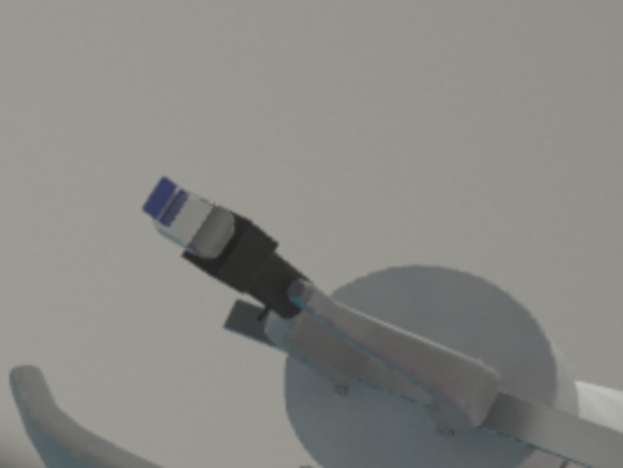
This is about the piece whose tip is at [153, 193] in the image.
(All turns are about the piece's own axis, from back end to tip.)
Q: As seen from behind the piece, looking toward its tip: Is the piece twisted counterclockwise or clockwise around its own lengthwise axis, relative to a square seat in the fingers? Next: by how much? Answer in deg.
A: Counterclockwise, 10°

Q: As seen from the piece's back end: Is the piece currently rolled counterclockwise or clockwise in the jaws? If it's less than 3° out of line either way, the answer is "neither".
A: Counterclockwise
